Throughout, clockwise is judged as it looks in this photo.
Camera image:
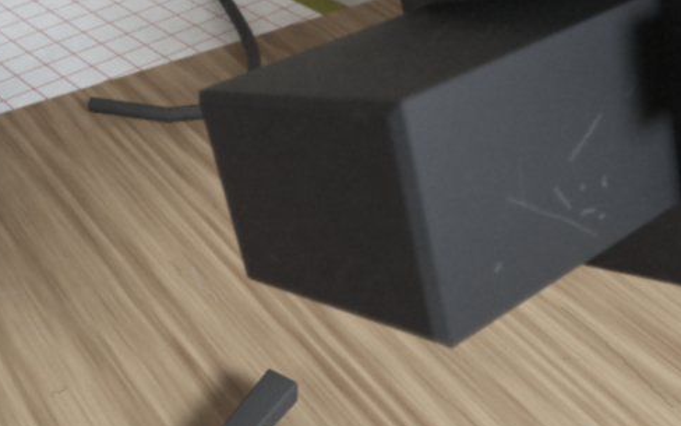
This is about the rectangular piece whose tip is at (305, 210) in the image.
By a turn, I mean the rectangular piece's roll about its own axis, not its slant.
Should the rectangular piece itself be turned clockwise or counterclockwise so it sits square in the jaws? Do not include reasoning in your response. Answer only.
counterclockwise

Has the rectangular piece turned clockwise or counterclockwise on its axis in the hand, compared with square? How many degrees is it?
clockwise, 8 degrees
